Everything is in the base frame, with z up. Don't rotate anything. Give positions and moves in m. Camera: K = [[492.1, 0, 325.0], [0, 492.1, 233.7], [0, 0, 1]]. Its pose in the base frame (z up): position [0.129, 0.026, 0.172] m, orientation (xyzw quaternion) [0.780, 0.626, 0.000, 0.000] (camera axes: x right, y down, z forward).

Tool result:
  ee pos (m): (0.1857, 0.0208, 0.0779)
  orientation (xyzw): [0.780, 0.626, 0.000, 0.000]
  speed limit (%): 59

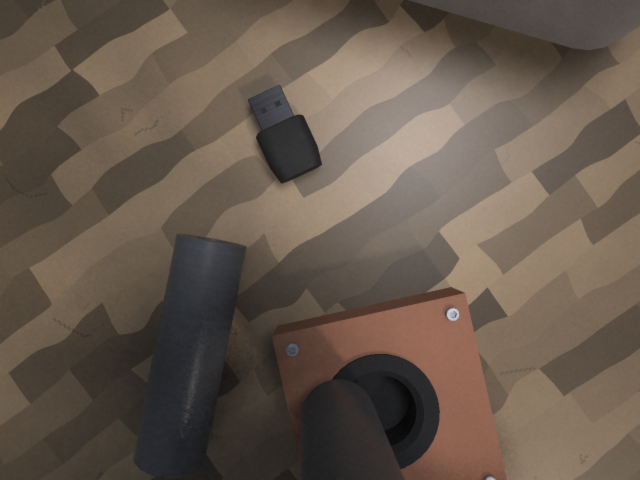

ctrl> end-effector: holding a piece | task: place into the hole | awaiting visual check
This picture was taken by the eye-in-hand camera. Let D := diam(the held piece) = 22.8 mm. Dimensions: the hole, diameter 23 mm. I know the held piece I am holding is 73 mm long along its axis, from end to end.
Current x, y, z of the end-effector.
(0.1857, 0.0208, 0.0779)
